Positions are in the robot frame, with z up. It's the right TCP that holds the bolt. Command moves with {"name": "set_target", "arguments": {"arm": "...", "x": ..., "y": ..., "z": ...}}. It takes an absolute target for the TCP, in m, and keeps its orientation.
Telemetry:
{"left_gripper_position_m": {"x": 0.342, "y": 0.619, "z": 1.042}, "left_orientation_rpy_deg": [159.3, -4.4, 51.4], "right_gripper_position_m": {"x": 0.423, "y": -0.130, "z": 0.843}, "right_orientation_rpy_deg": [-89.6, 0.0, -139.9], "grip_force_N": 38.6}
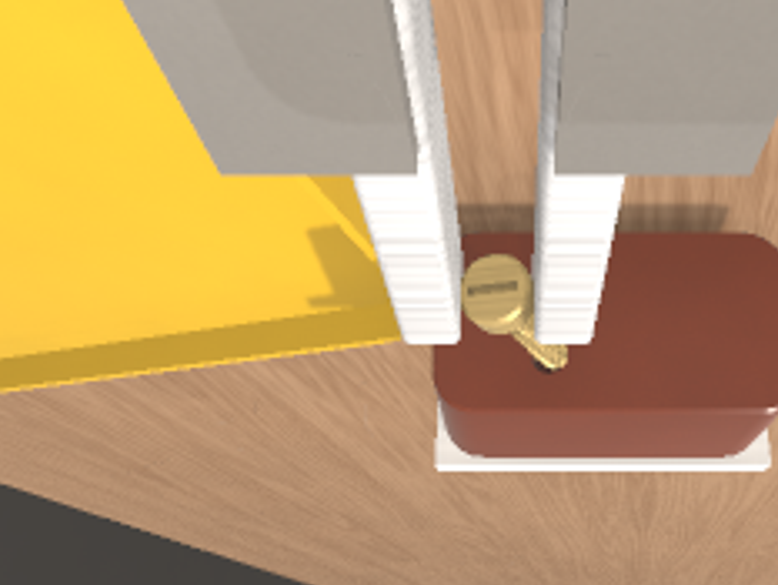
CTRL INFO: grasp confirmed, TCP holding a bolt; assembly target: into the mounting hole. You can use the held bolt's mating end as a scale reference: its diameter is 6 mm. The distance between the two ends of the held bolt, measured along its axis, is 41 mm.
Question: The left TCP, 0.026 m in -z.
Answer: {"name": "set_target", "arguments": {"arm": "left", "x": 0.342, "y": 0.619, "z": 1.016}}
